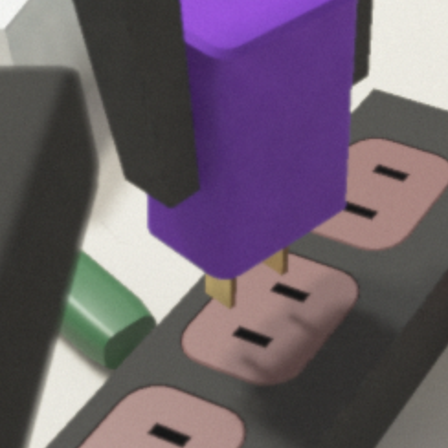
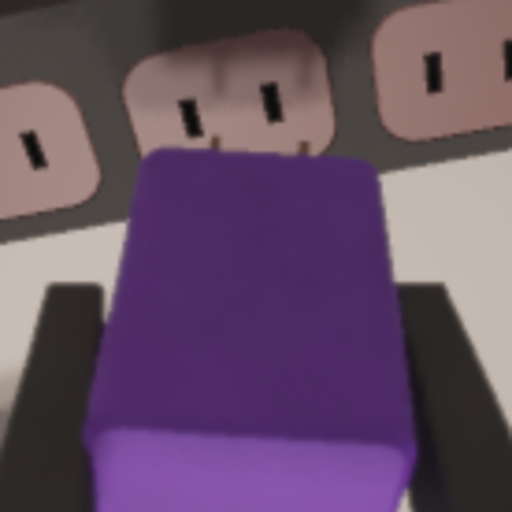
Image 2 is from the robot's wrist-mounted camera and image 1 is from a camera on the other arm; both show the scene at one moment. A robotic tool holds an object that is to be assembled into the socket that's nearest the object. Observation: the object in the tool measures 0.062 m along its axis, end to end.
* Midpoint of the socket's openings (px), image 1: (271, 314)
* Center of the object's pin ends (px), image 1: (247, 283)
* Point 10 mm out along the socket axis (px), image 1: (266, 275)
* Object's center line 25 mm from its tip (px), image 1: (249, 175)
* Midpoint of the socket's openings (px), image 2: (231, 111)
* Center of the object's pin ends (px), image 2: (258, 155)
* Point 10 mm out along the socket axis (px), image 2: (235, 148)
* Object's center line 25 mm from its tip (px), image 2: (255, 262)
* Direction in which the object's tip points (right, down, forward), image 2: [0.10, -0.60, 0.79]
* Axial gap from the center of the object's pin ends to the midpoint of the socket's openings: 9.7 mm
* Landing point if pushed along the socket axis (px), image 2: (253, 118)
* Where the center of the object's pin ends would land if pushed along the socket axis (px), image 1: (252, 321)
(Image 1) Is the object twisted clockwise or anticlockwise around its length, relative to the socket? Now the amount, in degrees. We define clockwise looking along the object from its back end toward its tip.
Clockwise, 13.2 deg
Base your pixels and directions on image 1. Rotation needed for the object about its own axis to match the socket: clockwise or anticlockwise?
Anticlockwise
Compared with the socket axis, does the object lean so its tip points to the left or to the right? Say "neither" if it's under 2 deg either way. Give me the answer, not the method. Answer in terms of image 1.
Left
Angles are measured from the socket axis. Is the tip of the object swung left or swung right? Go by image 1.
It's swung left.
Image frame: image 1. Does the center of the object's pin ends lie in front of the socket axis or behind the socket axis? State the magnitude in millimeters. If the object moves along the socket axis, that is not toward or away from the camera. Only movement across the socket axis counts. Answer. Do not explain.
In front, 1.1 mm
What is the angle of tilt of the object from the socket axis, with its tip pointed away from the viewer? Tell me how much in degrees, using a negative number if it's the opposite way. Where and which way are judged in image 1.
-1.2
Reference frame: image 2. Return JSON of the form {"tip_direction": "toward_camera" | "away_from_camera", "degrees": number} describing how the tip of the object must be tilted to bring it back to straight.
{"tip_direction": "toward_camera", "degrees": 4.0}
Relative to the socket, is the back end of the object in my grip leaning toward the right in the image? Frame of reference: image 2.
No
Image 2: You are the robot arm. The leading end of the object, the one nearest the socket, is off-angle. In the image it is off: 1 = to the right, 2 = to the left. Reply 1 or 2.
1
